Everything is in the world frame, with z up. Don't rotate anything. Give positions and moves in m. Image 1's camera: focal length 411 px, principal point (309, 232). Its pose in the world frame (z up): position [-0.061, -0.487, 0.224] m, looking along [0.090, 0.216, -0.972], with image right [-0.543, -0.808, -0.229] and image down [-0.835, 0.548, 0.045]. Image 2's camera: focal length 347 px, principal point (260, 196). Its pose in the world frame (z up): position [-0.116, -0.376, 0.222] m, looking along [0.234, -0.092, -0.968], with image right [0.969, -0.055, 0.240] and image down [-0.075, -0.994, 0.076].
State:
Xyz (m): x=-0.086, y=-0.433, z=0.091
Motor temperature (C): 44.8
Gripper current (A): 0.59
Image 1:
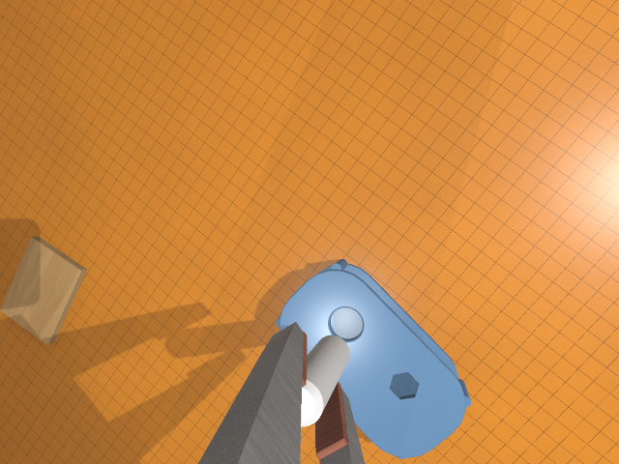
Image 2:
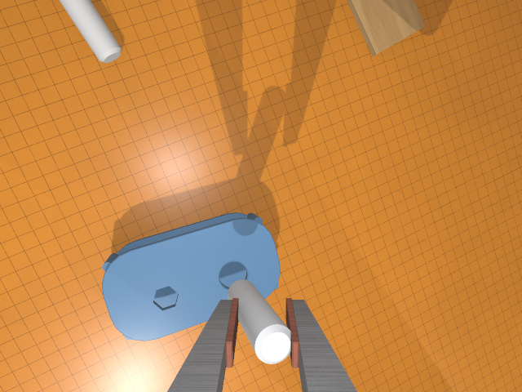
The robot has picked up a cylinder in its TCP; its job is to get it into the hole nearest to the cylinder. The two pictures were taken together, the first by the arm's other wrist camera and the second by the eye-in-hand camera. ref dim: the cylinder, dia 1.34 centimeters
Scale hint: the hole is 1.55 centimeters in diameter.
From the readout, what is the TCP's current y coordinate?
-0.433
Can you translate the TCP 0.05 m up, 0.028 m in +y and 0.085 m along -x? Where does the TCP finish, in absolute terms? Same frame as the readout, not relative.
x=-0.171, y=-0.405, z=0.141
